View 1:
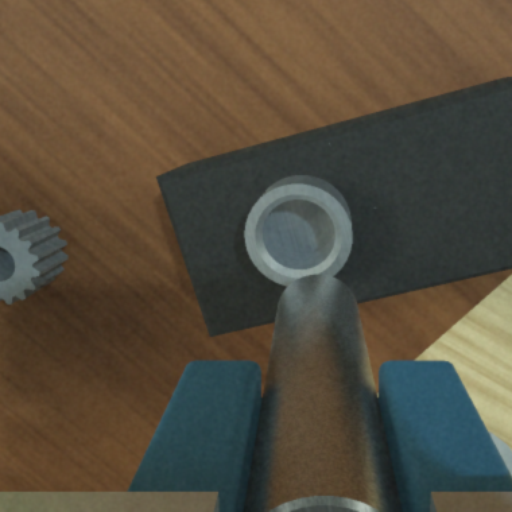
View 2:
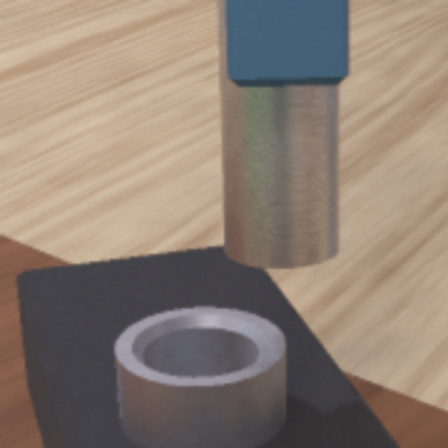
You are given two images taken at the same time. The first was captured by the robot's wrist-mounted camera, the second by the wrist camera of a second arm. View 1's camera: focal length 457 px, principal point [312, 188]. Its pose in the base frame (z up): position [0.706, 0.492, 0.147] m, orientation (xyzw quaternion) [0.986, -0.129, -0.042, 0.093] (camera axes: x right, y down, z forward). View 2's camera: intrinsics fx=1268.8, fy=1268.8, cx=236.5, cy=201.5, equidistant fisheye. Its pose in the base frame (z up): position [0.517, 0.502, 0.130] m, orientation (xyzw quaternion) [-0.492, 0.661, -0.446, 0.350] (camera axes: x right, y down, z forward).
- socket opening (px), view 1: [298, 237]
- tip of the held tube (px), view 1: [317, 312]
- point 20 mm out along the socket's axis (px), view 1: [289, 266]
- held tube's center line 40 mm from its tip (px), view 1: [320, 449]
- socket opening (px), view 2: [200, 344]
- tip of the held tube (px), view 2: [282, 248]
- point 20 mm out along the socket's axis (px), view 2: [195, 224]
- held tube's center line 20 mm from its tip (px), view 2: [280, 122]
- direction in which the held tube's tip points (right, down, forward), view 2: [0.03, 0.95, 0.30]
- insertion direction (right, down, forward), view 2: [0.02, 0.93, 0.36]
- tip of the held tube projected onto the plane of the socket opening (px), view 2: [282, 326]
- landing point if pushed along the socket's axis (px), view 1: [320, 287]
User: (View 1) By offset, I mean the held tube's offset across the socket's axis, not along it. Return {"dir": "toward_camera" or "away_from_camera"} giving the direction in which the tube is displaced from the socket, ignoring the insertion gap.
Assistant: {"dir": "away_from_camera"}
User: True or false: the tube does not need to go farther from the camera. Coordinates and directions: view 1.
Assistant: True
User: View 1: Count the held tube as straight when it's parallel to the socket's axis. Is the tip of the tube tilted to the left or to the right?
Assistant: The tip is tilted to the left.
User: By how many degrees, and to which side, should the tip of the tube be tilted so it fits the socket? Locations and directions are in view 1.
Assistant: 3° to the right
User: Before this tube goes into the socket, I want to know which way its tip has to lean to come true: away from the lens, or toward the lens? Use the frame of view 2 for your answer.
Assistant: Away from the lens
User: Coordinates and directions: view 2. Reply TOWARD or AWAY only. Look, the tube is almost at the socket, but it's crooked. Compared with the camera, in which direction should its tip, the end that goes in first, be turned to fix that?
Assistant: AWAY
